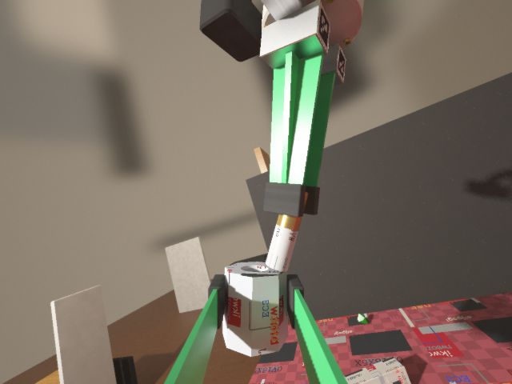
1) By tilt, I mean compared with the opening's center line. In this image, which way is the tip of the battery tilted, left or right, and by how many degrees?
Left, 15 degrees
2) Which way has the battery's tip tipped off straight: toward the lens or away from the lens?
Away from the lens, by 5°.
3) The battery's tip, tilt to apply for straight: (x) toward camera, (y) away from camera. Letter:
x
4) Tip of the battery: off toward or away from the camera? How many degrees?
Away, 5°
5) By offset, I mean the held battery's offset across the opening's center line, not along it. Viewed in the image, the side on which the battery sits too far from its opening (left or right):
Right
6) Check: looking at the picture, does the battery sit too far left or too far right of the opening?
Too far right
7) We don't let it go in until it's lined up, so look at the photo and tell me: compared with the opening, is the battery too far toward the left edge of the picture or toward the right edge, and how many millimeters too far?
Toward the right edge, 14.1 mm
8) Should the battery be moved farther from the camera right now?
Yes
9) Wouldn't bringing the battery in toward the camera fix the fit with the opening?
No
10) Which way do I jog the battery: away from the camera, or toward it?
away
